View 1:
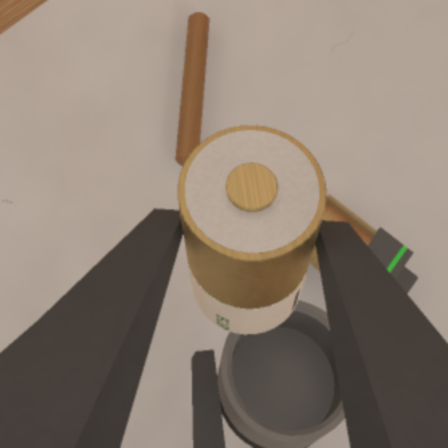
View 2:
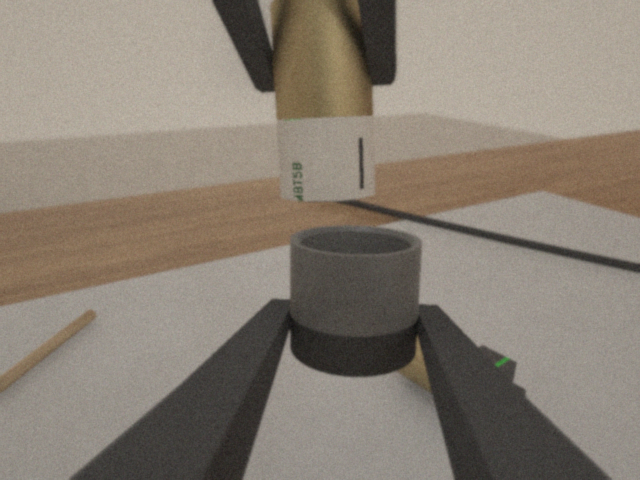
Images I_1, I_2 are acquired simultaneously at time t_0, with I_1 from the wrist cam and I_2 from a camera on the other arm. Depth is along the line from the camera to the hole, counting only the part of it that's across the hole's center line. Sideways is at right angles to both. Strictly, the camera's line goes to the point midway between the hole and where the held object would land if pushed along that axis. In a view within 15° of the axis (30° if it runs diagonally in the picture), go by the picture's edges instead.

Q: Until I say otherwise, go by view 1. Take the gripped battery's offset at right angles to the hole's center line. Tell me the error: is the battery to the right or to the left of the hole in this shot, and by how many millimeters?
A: To the left, 16.7 millimeters

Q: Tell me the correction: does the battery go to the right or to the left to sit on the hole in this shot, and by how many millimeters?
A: To the right, 16.7 millimeters

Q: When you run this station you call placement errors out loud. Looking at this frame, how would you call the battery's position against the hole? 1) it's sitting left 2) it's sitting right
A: 1

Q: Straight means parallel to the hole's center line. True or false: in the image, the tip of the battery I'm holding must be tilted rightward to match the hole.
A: False

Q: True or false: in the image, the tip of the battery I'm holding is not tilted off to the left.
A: True

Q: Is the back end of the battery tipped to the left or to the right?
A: left

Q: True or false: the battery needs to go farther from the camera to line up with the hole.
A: False

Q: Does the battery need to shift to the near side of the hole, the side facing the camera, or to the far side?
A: near
